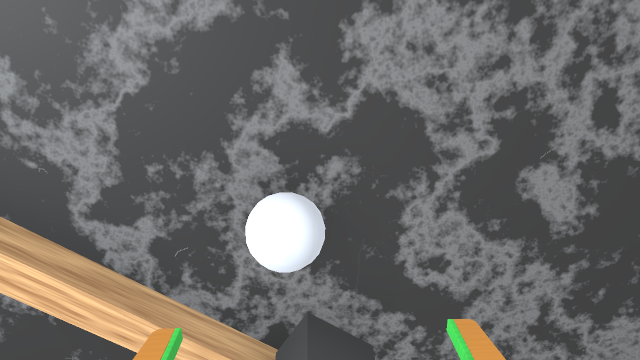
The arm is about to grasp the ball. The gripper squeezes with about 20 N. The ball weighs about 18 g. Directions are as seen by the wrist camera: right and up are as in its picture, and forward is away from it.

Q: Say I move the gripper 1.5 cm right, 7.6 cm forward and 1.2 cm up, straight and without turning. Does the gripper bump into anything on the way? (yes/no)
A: yes
